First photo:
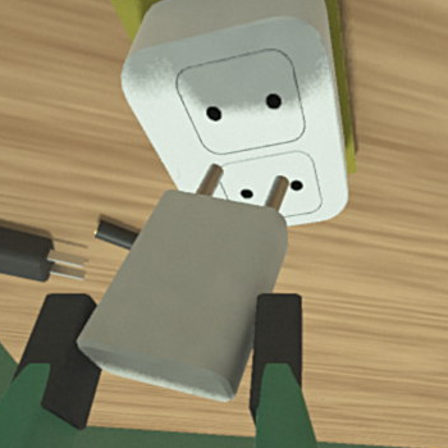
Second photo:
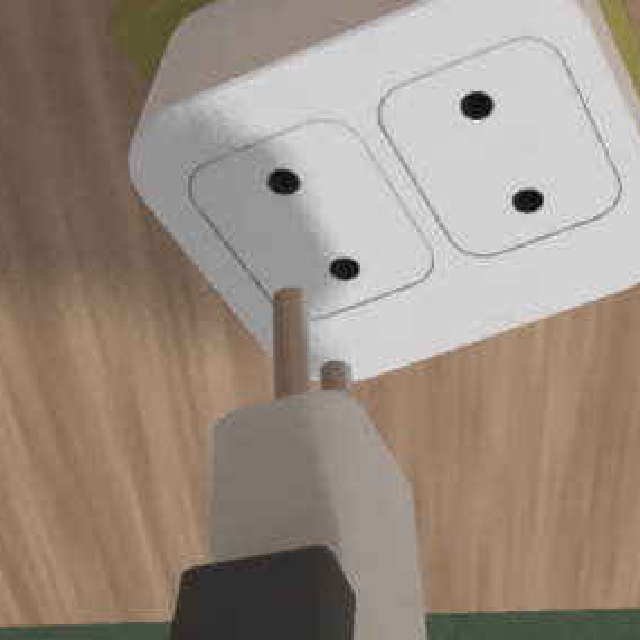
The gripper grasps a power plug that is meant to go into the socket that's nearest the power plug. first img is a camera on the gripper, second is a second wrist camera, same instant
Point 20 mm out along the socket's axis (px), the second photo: (303, 318)
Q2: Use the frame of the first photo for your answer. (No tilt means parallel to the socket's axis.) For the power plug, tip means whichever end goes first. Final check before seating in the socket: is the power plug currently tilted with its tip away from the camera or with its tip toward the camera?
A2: It is tilted with its tip 6° toward the camera.
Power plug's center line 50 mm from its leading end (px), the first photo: (179, 326)
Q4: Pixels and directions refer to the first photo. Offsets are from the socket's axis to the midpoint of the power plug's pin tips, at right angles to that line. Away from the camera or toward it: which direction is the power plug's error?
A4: Away from the camera.
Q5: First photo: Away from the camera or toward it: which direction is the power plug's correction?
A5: Toward the camera.
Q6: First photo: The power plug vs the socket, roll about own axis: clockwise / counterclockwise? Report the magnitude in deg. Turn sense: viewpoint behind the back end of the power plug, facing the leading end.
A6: Clockwise, 12°
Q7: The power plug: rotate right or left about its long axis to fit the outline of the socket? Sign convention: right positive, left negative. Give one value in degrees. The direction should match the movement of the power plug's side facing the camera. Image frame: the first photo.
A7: -12
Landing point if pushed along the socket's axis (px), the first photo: (255, 117)
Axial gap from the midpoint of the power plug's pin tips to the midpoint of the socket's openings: 0.0267 m
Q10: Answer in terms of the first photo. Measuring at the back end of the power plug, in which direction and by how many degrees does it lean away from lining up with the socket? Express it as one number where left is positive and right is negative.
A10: +13°
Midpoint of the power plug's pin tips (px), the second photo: (314, 331)
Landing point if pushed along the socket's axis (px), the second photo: (328, 206)
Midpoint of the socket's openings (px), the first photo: (243, 107)
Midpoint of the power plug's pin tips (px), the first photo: (249, 174)
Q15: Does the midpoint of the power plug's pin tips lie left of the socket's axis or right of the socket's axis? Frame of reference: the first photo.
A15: Right
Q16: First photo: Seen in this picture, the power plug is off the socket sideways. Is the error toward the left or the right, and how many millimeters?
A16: Toward the right, 4.0 mm
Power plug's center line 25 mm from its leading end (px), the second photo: (321, 513)
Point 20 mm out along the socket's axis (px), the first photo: (237, 149)
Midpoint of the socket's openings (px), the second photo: (315, 227)
